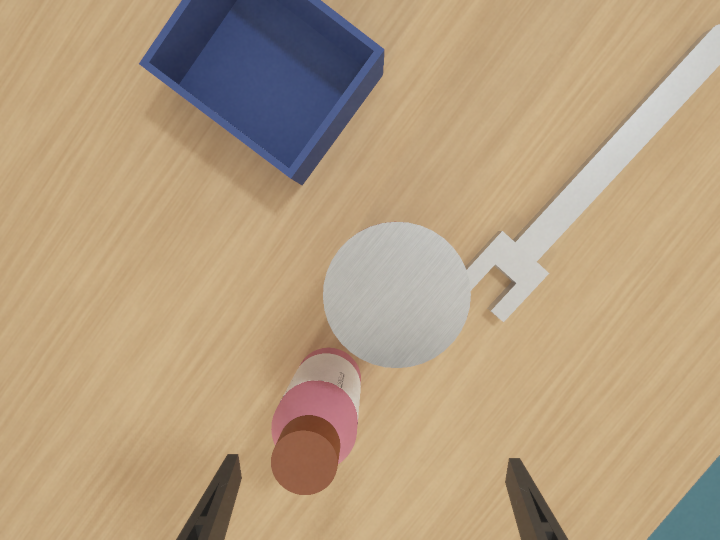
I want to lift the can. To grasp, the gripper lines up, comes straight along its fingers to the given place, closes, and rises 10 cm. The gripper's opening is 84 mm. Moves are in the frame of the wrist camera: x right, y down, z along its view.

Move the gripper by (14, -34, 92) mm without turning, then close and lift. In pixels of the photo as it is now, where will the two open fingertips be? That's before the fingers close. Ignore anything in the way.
(311, 325) and (479, 326)

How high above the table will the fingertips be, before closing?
65 mm

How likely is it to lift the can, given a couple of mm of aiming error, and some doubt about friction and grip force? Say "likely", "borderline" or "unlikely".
unlikely

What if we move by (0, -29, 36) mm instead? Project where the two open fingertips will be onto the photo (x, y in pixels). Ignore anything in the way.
(262, 355) and (479, 357)
